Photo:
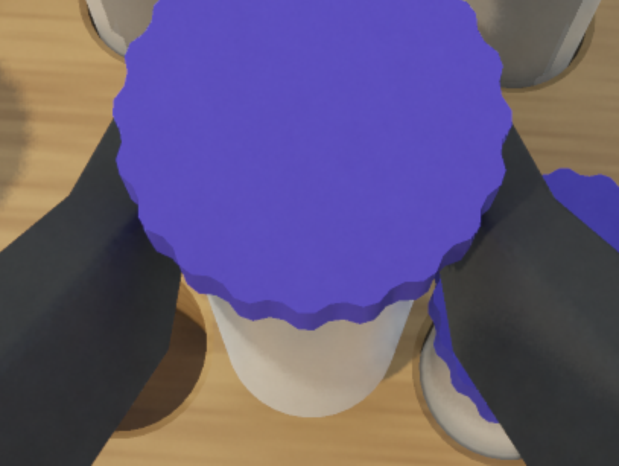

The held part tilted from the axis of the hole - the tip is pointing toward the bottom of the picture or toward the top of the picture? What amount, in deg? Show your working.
Tip at [310, 329]
50 mm back along its center line: [311, 245]
If it were straight, that would be at [311, 245]
The difference has a component of 0.0 px toward the bottom of the picture
At about 9.98 px/mm, that's 0.0 / 9.98 = 0.0 mm
Its rear end leans asin(0.0 / 50) = 0° that way
So: 0°
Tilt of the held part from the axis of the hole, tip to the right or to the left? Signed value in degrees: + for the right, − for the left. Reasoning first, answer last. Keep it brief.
Tip at [310, 329]
50 mm back along its center line: [311, 245]
If it were straight, that would be at [311, 245]
The difference has a component of 0.0 px to the left
At about 10.09 px/mm, that's 0.0 / 10.09 = 0.0 mm
Its rear end leans asin(0.0 / 50) = 0° that way
So: 0
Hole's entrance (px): [121, 342]
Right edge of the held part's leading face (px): [387, 329]
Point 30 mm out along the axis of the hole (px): [90, 302]
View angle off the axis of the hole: 12°
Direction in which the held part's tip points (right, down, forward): [0.01, 0.37, 0.93]
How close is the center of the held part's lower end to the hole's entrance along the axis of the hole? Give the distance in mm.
Can't tell exactly from nearly end-on: about 0 to 21 mm. A look from the side would help.
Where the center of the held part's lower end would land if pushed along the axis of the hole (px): [310, 342]
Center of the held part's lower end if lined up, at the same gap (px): [112, 330]
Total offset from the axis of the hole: 26.3 mm
